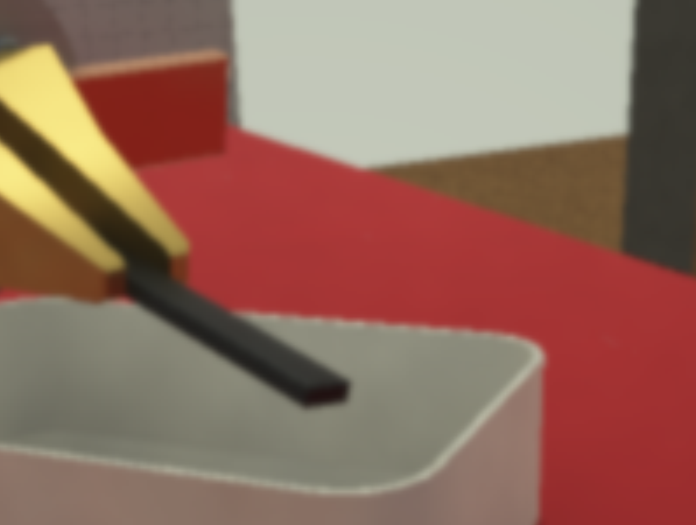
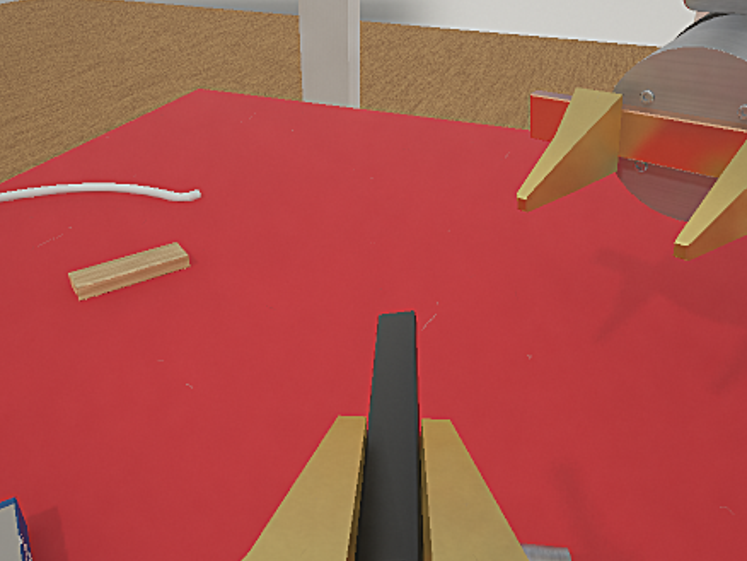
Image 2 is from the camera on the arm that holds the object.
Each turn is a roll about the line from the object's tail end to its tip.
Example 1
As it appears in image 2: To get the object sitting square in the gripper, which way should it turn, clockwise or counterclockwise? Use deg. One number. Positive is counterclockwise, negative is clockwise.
-10
